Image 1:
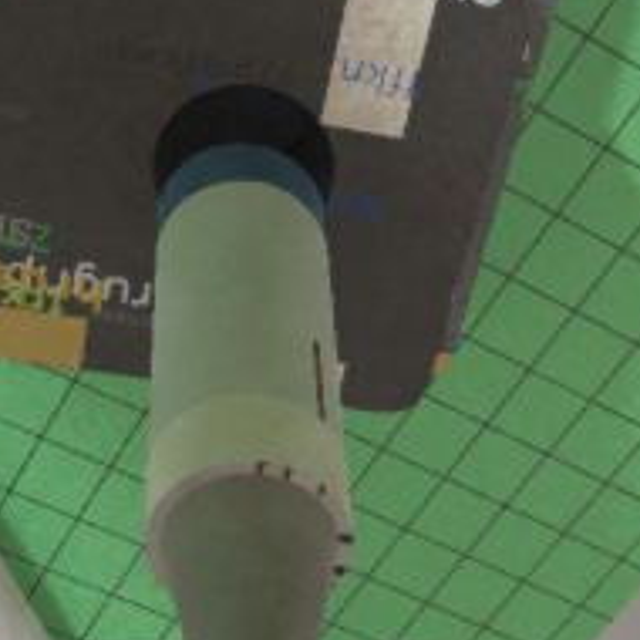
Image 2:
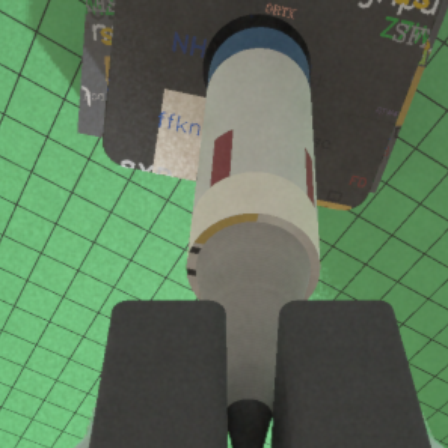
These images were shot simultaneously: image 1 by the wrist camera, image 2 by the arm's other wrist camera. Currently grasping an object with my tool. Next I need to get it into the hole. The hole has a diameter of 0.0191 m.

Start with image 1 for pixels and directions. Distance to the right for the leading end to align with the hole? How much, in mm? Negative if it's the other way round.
0.4
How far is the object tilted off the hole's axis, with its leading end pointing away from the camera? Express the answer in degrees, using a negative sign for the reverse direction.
0
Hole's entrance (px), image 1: (244, 170)
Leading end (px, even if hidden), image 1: (241, 214)
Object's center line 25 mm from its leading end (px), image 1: (244, 349)
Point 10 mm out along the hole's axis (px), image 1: (245, 218)
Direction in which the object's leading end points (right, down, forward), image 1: [-0.06, -0.67, 0.74]
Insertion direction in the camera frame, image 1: [-0.06, -0.67, 0.74]
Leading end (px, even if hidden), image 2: (259, 76)
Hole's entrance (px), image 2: (256, 71)
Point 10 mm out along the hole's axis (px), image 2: (255, 98)
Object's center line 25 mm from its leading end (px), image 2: (256, 153)
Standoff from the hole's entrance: 6.1 mm
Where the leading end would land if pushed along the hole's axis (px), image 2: (259, 60)
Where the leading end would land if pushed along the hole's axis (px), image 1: (240, 185)
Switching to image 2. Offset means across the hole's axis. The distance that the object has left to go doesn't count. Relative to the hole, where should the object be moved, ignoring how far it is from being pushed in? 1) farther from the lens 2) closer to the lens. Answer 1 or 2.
1
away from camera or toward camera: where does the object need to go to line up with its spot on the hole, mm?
away from camera, 1.8 mm
